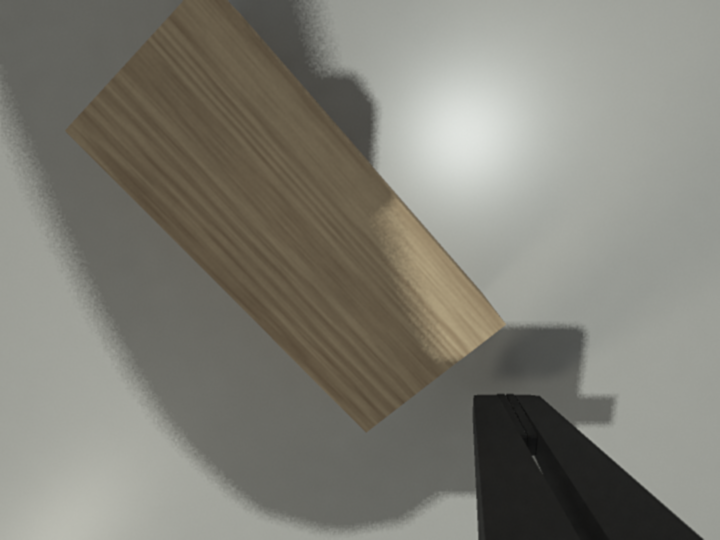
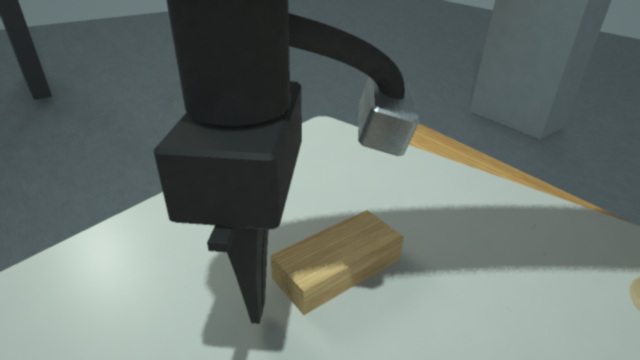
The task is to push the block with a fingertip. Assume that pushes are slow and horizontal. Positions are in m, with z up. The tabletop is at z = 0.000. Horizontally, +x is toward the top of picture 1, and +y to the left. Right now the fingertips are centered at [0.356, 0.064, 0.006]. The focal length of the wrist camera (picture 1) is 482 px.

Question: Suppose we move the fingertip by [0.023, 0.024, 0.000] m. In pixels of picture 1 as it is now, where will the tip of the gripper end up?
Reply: [420, 323]

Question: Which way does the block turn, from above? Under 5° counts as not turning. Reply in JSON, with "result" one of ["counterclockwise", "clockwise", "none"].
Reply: {"result": "none"}

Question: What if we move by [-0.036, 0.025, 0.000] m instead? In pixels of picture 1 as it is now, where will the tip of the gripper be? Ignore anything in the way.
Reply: [410, 508]
